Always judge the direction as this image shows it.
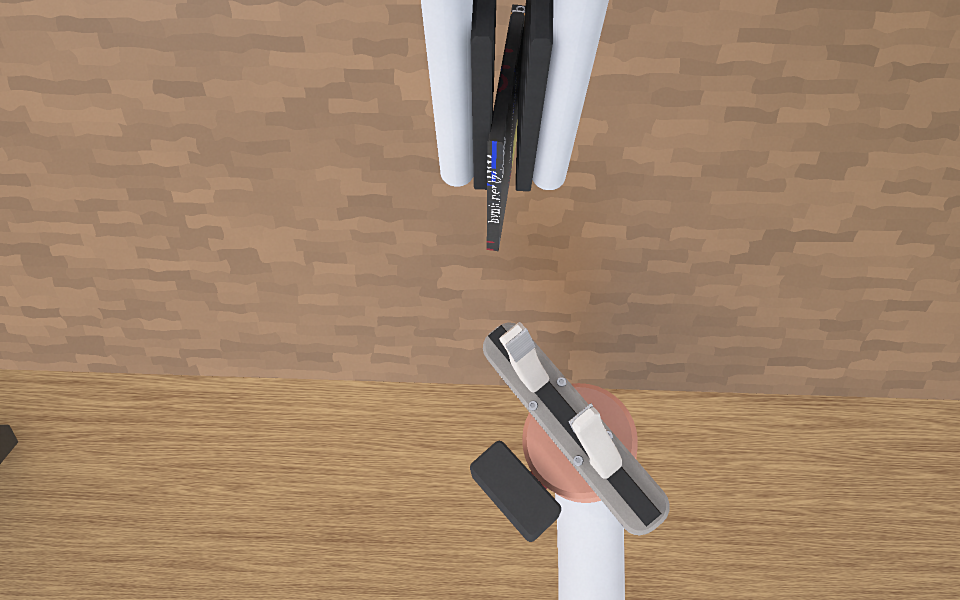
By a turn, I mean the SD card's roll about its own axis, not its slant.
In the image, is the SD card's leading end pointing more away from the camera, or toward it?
Away
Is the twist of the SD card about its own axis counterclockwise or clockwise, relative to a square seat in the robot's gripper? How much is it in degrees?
Clockwise, 6°
